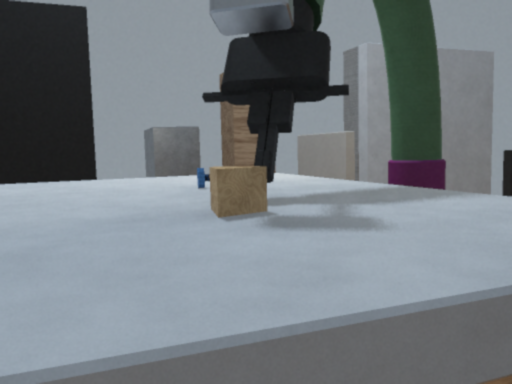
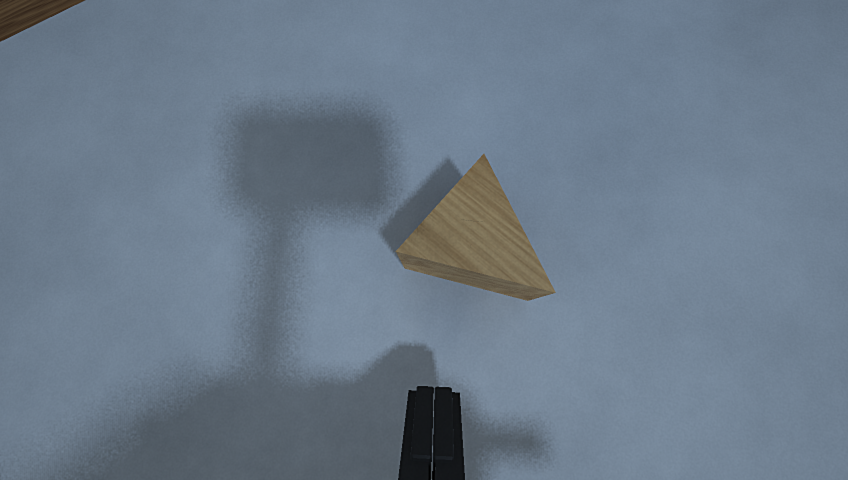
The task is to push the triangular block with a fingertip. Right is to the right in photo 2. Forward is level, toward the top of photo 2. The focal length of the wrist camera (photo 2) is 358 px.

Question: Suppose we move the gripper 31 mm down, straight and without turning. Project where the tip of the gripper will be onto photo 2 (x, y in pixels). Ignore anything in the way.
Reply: (434, 388)

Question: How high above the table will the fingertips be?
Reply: -10 mm

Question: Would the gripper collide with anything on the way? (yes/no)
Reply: yes
